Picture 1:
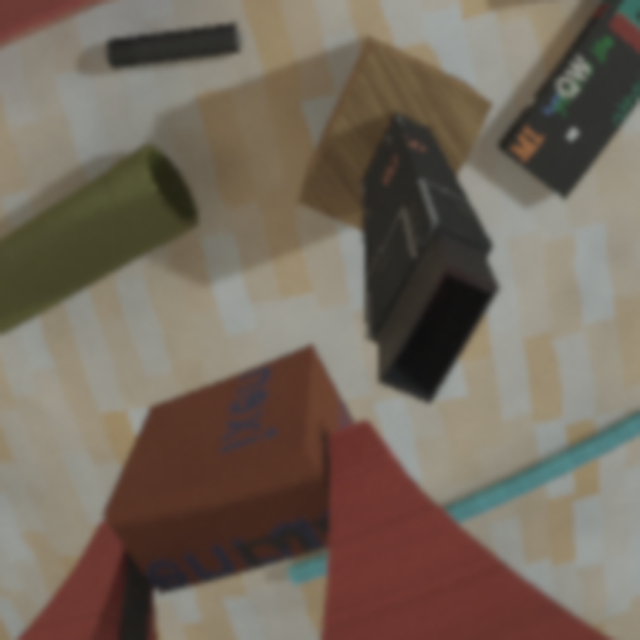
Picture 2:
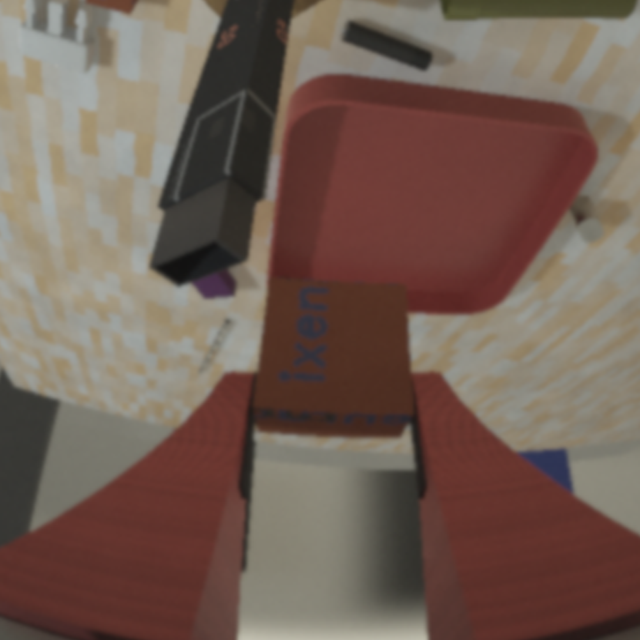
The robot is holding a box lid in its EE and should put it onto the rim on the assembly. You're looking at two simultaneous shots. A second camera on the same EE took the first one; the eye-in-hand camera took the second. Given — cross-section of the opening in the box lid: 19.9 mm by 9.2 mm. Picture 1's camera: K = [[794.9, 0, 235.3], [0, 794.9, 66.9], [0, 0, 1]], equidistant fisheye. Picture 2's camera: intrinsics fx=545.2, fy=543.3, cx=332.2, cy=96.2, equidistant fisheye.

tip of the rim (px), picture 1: [439, 337]
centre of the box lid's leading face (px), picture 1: [251, 413]
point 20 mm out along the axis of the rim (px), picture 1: [456, 416]
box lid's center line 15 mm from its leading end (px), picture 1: [237, 481]
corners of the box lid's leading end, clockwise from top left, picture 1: [150, 404], [312, 341], [354, 419], [195, 476]
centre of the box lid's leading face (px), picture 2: [335, 299]
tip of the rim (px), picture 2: [196, 264]
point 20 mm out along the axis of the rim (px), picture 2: [176, 364]
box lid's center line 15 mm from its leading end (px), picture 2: [333, 375]
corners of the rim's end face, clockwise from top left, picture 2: [148, 267], [217, 238], [248, 260], [178, 287]
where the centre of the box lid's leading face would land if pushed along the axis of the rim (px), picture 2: [335, 279]
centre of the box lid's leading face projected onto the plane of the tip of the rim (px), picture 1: [255, 398]

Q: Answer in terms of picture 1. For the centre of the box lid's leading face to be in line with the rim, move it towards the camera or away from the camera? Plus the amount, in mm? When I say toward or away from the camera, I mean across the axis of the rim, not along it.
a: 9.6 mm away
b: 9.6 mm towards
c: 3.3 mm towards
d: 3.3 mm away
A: b

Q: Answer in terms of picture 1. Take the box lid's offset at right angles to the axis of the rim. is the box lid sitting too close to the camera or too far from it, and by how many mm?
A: too far from the camera, 9.6 mm

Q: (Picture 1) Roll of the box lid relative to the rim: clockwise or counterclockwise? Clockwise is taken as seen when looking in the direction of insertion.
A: clockwise

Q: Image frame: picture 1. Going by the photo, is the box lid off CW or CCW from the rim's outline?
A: It's off 38° CW.

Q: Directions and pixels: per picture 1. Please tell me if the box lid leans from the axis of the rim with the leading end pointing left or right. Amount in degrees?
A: 1° left

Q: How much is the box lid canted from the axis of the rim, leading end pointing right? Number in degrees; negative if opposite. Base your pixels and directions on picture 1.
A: -1

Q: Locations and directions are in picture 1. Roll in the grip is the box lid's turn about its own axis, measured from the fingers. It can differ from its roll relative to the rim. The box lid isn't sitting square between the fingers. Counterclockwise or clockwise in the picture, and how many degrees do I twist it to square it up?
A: Counterclockwise, 3°

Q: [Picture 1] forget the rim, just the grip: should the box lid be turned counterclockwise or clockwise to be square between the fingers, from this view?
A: counterclockwise

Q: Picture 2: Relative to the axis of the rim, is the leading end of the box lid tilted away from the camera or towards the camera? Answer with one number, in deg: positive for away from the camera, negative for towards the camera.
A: 1
